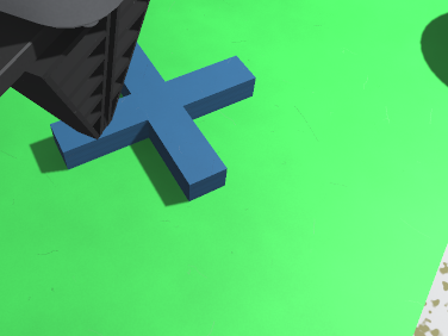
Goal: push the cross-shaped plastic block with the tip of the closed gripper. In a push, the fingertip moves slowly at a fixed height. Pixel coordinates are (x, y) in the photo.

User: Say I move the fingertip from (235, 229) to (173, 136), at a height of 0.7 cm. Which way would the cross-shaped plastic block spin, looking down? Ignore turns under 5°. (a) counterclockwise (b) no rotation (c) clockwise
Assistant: b
